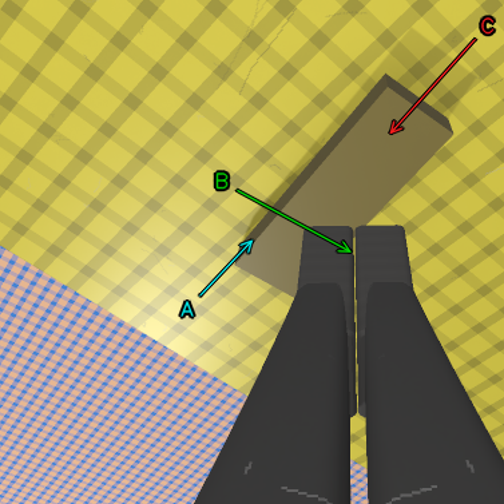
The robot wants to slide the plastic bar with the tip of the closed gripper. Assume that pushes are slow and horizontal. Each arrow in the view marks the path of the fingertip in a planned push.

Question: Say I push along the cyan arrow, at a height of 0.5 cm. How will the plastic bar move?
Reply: It slides along with almost no turn.
